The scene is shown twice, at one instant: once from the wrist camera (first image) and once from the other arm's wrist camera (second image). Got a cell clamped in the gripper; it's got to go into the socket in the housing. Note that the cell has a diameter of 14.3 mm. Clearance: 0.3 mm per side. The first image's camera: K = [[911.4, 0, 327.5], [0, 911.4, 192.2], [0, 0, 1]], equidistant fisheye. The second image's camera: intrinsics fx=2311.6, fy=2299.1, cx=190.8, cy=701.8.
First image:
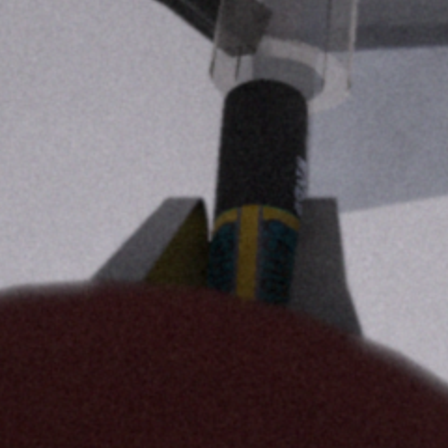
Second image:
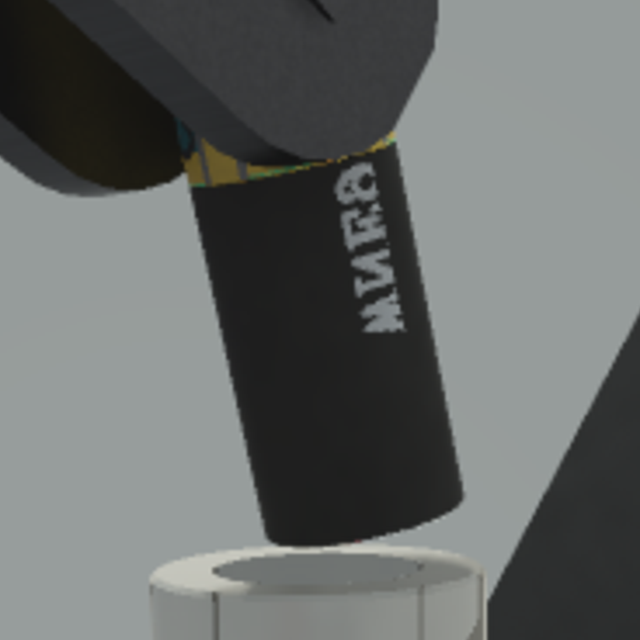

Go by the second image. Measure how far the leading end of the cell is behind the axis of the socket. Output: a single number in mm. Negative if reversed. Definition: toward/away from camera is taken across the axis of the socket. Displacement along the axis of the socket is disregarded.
0.4
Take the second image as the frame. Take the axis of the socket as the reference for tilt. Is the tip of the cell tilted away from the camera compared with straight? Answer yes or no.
yes
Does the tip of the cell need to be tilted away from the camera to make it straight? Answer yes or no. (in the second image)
no
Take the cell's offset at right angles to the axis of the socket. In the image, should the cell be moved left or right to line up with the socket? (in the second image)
Left
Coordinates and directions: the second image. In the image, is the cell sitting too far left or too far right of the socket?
Right
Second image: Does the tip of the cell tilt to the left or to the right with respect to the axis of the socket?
right
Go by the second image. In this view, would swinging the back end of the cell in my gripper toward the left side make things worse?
Yes
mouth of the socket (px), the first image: (279, 81)
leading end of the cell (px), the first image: (265, 106)
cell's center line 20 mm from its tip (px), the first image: (260, 203)
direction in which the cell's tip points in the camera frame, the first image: [0.00, -0.81, 0.59]
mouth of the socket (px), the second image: (317, 568)
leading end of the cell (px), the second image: (365, 520)
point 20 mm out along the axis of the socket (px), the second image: (311, 283)
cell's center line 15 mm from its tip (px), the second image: (322, 313)
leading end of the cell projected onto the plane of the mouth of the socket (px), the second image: (366, 566)
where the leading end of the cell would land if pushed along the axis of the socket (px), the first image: (267, 89)
